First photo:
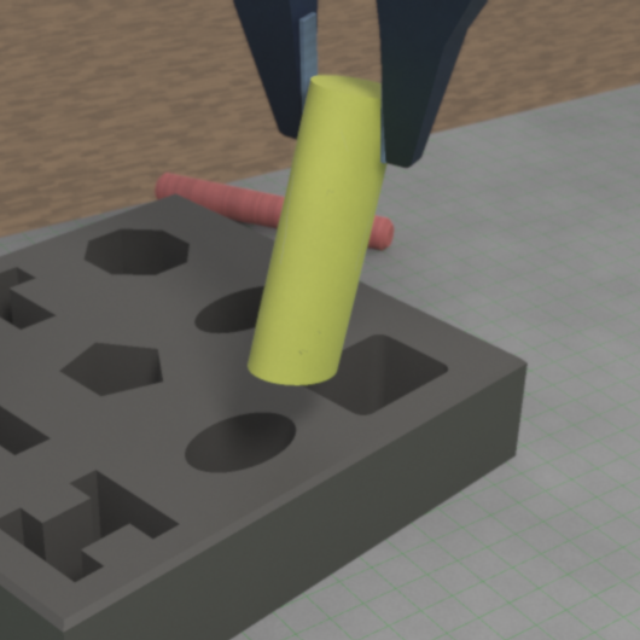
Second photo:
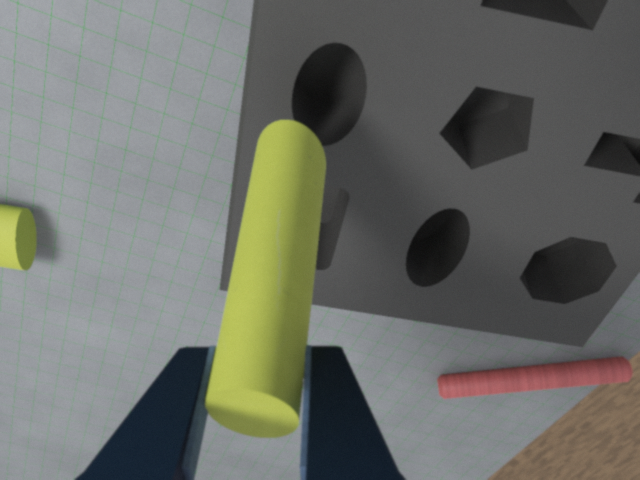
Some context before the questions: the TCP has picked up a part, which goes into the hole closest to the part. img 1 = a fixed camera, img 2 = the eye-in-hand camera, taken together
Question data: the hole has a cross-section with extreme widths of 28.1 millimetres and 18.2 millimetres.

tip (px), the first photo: (293, 366)
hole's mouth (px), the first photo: (241, 441)
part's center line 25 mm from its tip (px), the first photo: (319, 254)
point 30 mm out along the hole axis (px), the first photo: (241, 320)
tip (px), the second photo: (291, 161)
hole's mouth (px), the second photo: (328, 97)
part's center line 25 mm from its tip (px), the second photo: (277, 250)
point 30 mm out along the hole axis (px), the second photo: (325, 163)
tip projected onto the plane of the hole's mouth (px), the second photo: (296, 122)
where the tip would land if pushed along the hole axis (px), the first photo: (291, 439)
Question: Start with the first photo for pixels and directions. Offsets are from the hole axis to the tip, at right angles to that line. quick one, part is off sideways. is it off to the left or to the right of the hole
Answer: to the right
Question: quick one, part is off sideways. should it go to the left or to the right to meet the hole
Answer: to the left
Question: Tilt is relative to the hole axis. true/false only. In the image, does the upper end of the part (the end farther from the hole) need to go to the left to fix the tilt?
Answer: true
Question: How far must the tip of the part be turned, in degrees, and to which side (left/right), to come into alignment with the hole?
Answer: 11 degrees, right
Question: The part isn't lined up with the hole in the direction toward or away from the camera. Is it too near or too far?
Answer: Too far
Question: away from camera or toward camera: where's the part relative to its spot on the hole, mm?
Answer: away from camera, 1.2 mm
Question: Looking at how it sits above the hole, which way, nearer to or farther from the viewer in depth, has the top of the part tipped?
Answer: Away from the viewer
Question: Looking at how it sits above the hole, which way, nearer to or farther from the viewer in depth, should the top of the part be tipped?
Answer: Toward the viewer
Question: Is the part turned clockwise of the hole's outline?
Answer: No.
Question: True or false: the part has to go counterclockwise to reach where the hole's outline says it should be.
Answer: False.
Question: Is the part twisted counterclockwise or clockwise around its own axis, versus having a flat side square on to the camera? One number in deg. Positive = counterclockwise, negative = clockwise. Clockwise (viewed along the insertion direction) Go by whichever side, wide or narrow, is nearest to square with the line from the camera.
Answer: -26
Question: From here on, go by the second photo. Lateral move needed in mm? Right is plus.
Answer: 7.6 mm
